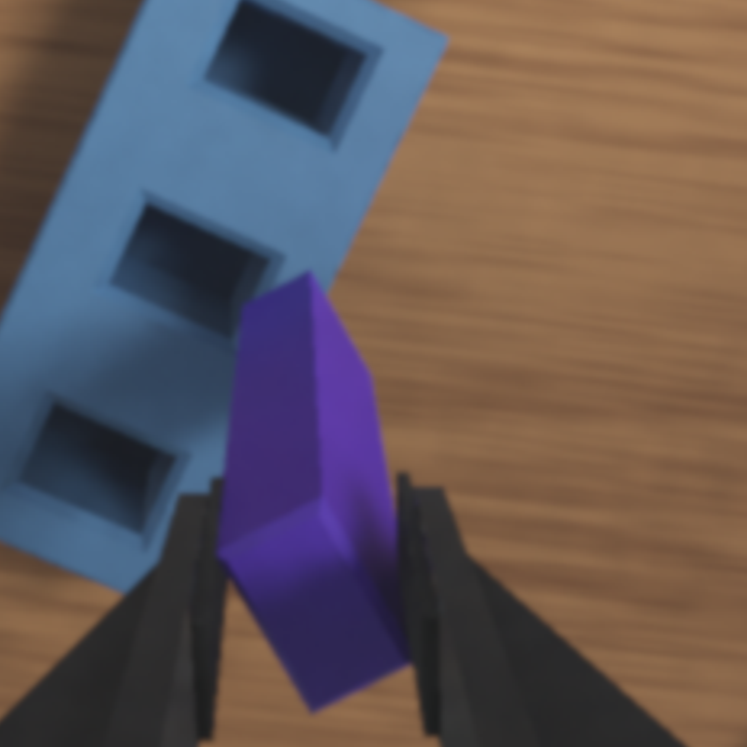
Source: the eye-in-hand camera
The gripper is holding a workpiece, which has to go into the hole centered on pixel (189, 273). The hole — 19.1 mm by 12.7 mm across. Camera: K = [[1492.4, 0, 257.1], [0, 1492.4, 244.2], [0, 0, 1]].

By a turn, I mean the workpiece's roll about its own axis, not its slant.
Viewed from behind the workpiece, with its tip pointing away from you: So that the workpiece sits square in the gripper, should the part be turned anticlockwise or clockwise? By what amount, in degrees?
clockwise, 27 degrees

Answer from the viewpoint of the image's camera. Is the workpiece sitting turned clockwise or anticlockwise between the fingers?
anticlockwise

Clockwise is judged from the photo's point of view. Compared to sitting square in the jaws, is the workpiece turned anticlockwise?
yes
